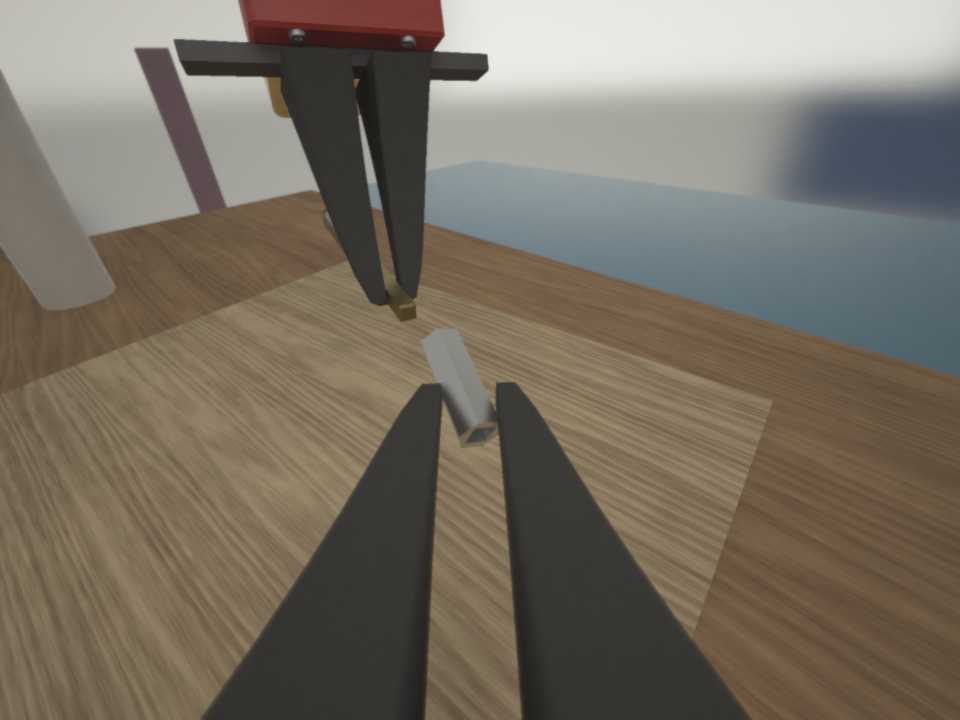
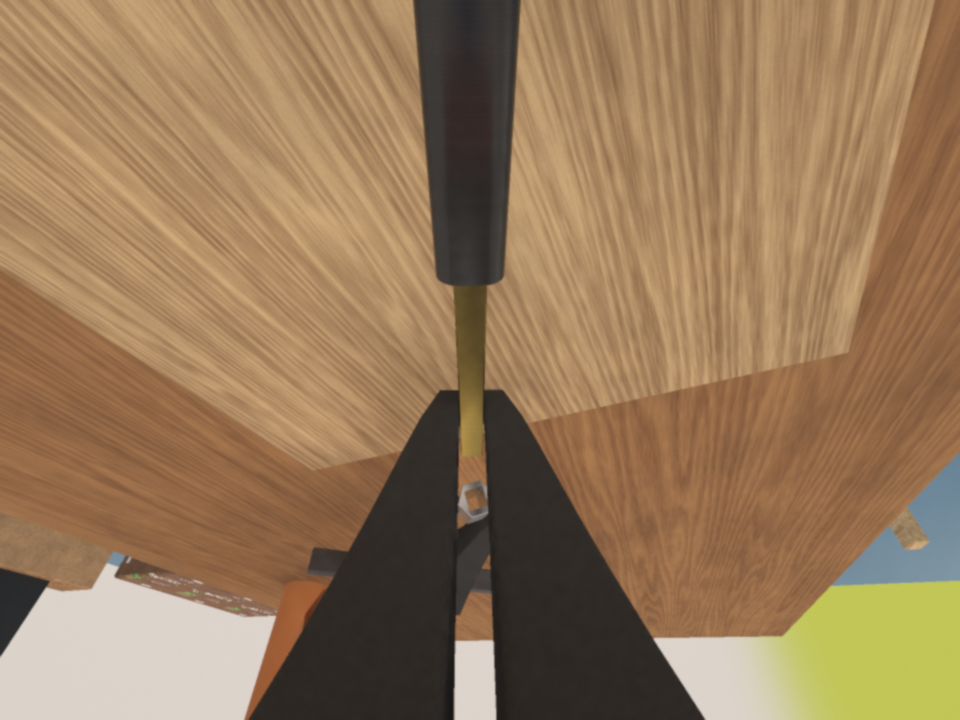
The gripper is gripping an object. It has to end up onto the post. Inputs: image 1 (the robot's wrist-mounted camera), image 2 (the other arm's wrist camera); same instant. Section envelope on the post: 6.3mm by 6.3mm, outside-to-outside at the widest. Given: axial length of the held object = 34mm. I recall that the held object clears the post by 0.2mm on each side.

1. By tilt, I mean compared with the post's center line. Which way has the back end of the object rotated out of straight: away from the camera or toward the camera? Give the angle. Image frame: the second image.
Away from the camera, 19°

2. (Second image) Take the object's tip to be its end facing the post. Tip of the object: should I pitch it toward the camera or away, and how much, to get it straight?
Away, 19°

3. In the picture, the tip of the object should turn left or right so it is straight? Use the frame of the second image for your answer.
left

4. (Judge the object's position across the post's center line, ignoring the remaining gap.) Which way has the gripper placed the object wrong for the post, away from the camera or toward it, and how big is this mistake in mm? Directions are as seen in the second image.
Toward the camera, 3 mm.

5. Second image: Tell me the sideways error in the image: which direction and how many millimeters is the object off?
Right, 1 mm
